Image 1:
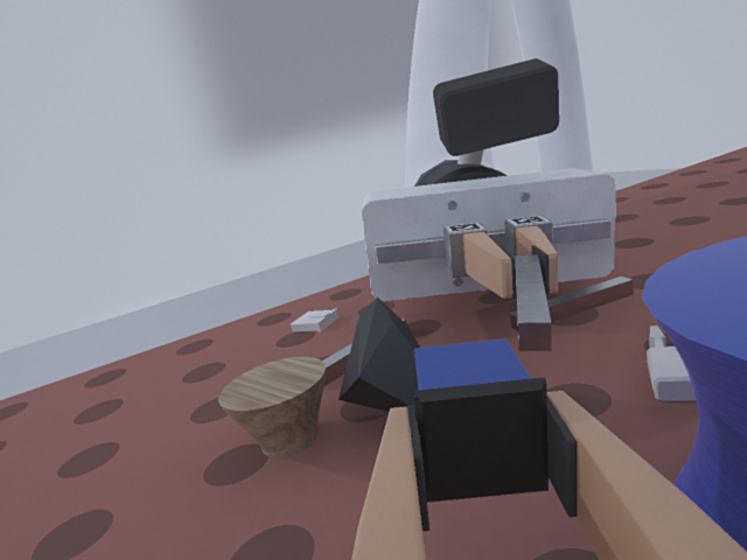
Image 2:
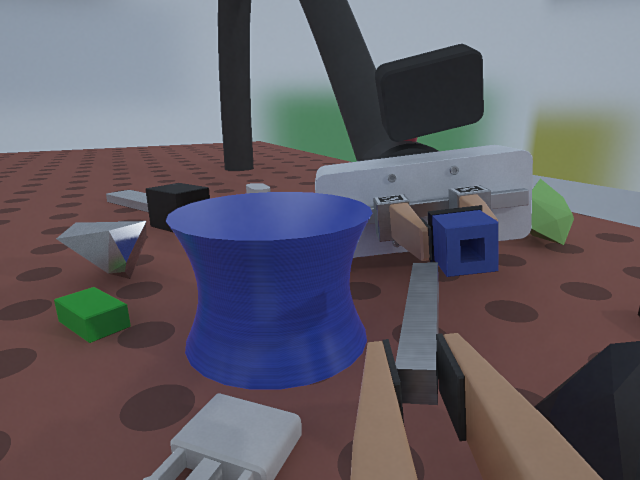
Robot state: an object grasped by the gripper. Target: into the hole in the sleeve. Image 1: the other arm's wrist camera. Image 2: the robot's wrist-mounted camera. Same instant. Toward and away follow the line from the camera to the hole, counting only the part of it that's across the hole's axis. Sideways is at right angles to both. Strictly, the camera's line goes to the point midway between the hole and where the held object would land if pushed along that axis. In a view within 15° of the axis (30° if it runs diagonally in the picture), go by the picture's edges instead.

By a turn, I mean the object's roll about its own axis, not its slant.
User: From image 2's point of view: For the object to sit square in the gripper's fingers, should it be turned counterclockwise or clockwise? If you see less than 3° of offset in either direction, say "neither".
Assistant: neither
